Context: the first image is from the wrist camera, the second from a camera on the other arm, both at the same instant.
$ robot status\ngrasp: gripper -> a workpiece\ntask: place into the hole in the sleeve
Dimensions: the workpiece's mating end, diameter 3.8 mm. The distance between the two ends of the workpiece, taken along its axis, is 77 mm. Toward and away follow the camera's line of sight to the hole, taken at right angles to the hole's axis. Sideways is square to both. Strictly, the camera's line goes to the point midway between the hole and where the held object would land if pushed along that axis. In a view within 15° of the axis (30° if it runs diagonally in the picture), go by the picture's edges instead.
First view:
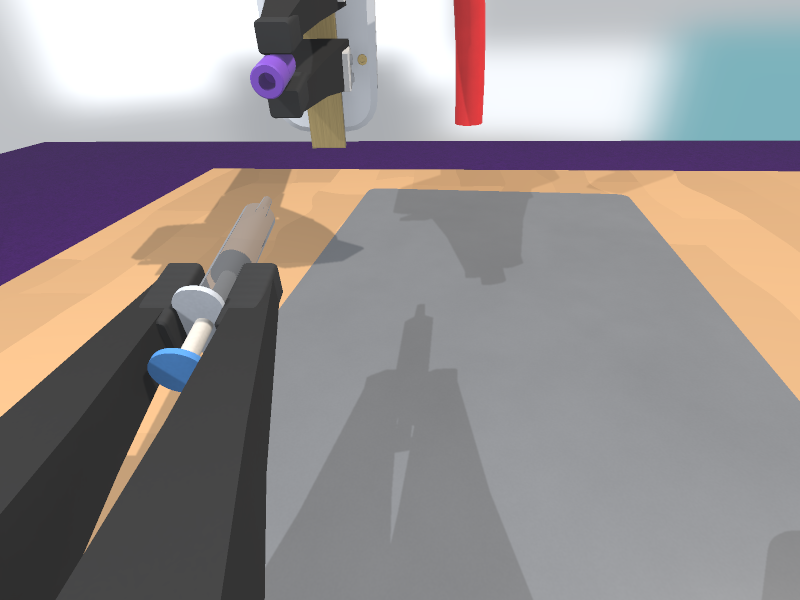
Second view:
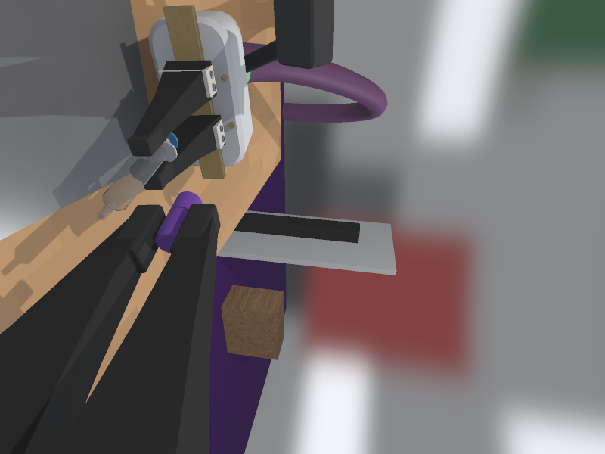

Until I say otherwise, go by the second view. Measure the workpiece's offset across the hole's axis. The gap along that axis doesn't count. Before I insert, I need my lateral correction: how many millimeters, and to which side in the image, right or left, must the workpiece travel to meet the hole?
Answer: 23 mm, right

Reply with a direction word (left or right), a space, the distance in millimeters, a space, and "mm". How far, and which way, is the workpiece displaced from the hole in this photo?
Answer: left 23 mm

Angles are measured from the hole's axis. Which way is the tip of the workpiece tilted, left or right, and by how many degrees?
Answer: Left, 2 degrees

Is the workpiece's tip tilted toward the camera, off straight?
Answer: Yes.

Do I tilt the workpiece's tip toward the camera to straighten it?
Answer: No.

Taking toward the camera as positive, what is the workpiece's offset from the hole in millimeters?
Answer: -29 mm

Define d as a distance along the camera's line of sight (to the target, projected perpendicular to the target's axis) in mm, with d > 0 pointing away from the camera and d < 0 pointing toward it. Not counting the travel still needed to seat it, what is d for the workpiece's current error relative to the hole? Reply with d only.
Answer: 29

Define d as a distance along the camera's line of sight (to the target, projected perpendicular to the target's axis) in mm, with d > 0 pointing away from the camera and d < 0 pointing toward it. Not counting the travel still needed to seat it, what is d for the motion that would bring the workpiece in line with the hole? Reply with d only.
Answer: -29
